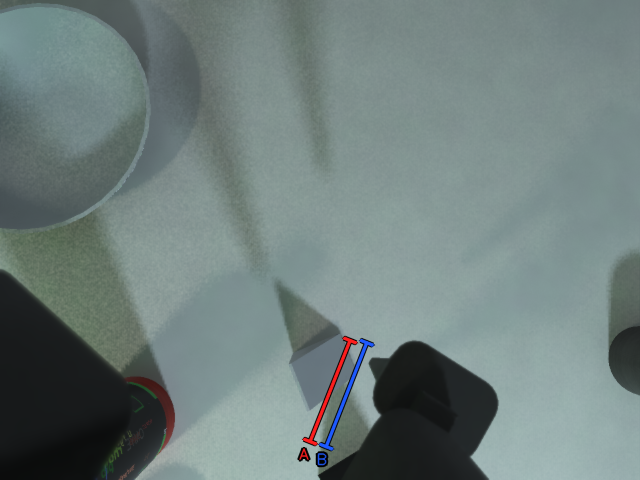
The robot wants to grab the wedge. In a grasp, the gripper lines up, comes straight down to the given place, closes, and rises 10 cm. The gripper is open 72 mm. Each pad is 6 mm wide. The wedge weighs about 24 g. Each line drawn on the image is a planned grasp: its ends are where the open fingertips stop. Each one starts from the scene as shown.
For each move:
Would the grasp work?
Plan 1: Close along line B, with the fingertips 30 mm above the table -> No.
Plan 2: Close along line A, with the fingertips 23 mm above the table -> No.
